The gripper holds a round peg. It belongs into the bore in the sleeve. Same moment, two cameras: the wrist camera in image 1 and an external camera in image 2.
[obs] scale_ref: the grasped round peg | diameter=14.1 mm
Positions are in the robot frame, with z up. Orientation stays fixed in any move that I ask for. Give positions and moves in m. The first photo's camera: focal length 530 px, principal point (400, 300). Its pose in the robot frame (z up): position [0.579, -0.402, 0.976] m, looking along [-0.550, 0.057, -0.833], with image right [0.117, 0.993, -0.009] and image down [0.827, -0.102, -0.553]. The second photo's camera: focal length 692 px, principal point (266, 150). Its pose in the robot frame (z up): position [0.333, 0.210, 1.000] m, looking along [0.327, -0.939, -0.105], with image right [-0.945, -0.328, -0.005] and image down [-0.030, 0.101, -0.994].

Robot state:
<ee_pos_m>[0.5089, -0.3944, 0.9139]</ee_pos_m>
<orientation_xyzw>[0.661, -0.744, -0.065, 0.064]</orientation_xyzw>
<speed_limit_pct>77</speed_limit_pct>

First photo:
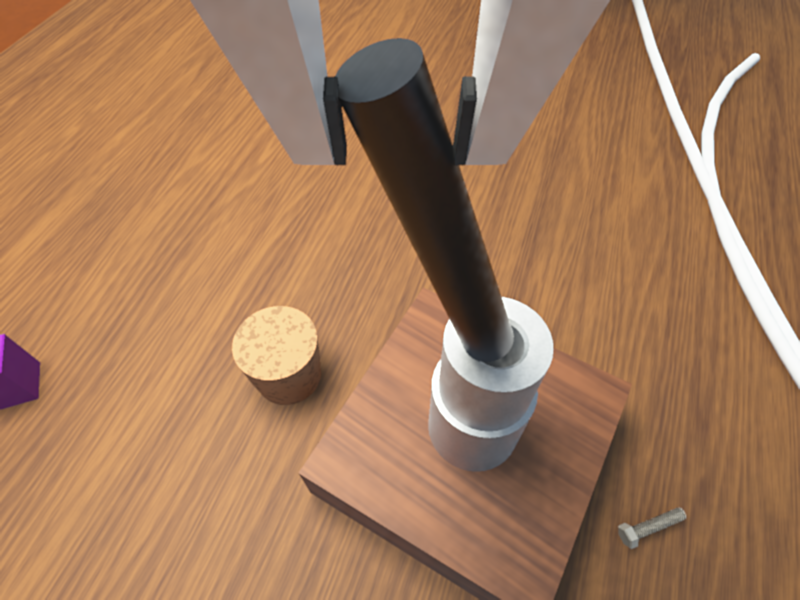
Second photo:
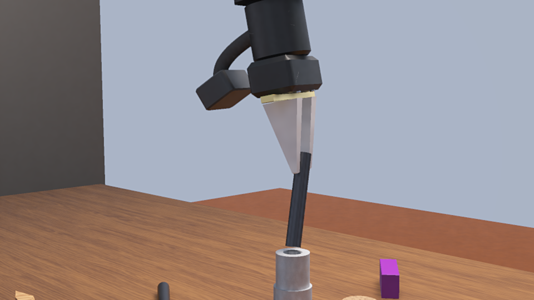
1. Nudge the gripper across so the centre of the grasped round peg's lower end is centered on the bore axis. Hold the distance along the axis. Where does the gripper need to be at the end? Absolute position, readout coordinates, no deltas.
[0.5080, -0.3908, 0.9139]
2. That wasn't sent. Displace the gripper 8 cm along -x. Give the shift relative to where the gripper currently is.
[-0.0800, 0.0000, 0.0000]
